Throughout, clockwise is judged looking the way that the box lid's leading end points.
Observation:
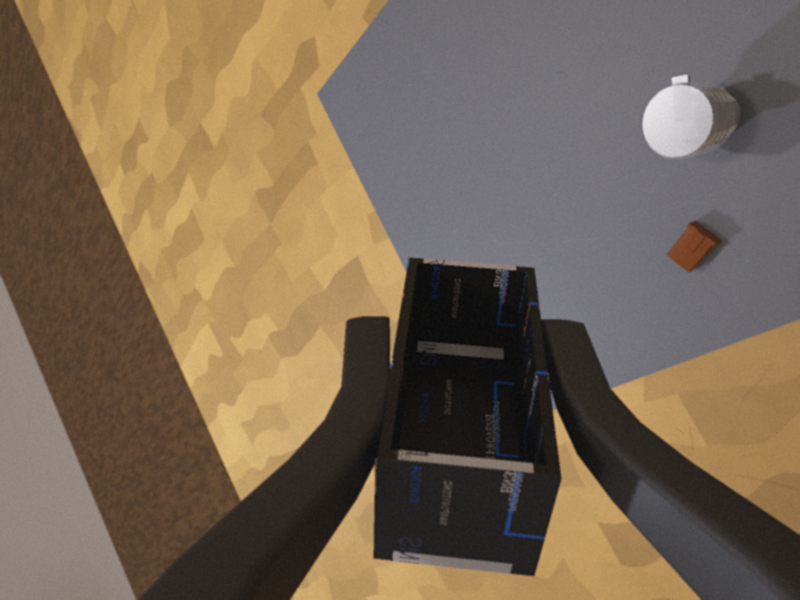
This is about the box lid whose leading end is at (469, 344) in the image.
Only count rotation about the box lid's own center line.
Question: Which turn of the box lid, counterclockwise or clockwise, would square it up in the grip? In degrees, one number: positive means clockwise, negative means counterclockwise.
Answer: 7
